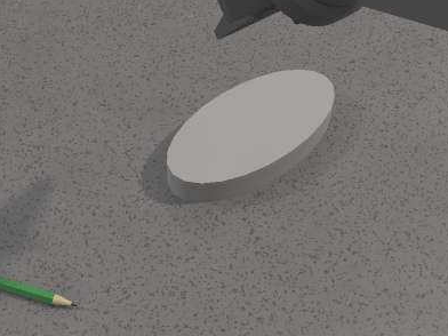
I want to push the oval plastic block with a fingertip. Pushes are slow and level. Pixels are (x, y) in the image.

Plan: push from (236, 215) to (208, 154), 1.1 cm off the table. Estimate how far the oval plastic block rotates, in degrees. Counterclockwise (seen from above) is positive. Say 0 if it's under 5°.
-21
